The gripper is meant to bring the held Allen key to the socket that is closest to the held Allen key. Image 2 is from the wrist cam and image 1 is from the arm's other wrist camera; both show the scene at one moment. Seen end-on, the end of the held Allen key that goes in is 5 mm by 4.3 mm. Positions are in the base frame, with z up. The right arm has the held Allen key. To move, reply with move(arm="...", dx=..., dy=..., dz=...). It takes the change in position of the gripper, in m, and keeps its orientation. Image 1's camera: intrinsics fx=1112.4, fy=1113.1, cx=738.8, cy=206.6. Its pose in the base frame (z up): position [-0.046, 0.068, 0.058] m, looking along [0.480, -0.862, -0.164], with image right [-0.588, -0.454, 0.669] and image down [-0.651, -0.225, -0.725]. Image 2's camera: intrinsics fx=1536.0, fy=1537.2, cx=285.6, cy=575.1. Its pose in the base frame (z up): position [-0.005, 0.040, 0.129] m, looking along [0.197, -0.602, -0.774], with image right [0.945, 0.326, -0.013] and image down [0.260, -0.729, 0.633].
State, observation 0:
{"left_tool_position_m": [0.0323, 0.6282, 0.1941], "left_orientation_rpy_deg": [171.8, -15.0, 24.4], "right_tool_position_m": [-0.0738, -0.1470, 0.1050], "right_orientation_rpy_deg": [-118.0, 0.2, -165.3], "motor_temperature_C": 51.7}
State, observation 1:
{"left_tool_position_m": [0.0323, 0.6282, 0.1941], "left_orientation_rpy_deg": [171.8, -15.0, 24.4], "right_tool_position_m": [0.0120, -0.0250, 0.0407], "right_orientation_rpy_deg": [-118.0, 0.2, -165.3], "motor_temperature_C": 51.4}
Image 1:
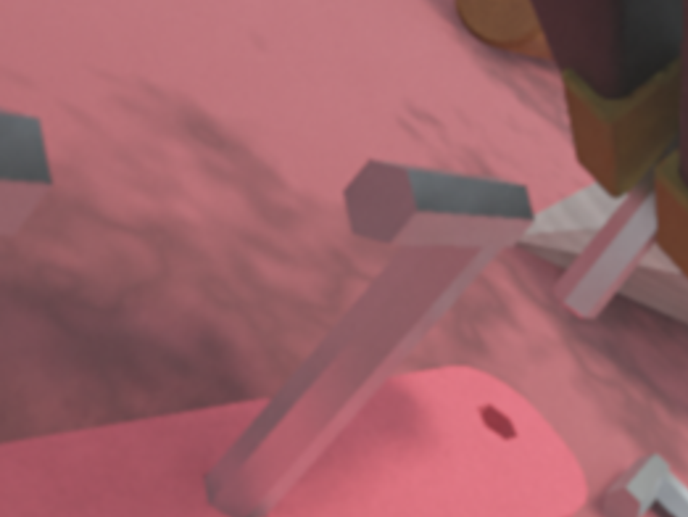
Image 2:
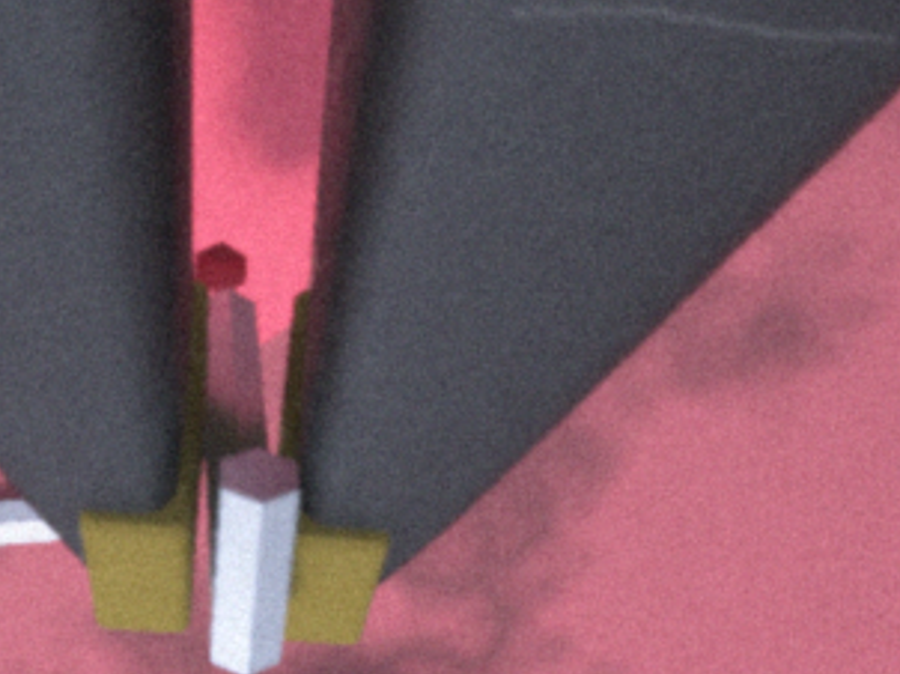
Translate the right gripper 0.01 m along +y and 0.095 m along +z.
move(arm="right", dx=0.0000, dy=0.0100, dz=0.0950)
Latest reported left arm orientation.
[171.8, -15.0, 24.4]
